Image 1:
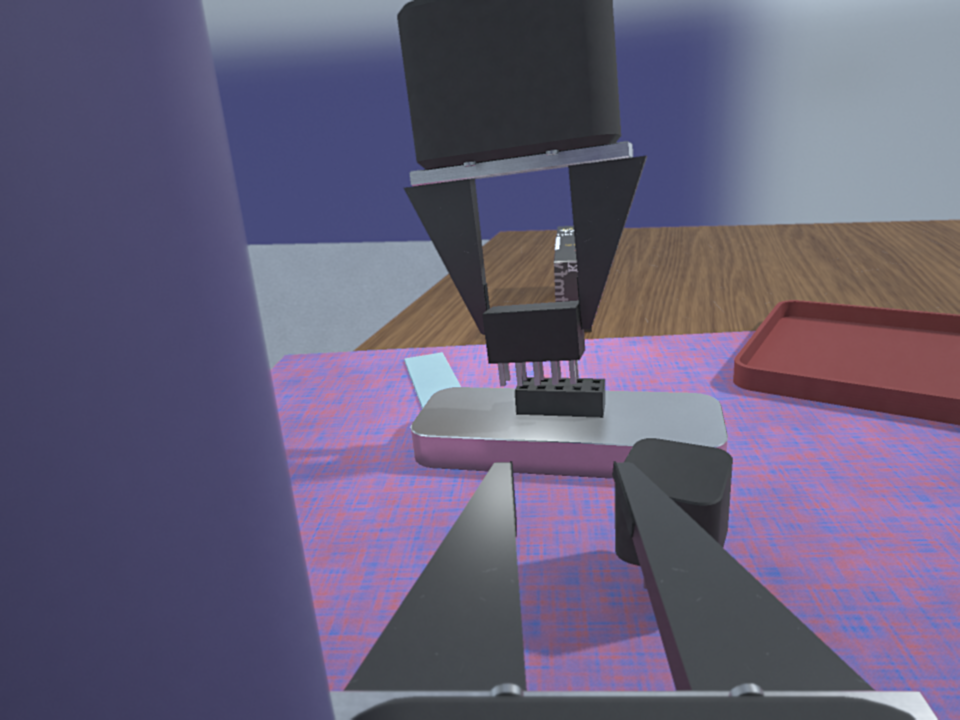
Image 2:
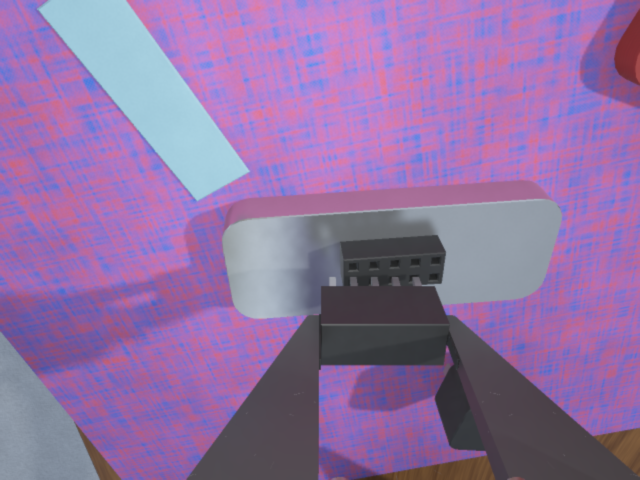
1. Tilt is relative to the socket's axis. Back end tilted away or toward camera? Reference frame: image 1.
away
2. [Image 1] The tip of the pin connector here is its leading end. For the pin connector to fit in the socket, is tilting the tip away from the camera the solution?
Yes
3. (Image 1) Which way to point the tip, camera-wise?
Away from the camera.
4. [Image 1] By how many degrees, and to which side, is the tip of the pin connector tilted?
3° to the right
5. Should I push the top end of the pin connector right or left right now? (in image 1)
Right
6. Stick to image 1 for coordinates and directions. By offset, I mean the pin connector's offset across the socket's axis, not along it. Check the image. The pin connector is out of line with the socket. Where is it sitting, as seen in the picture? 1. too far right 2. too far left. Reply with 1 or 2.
2
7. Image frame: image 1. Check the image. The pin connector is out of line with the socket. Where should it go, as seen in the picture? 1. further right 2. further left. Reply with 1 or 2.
1
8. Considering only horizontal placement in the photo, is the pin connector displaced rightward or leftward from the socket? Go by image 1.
It's displaced leftward.
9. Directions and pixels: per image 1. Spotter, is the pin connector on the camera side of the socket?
Yes
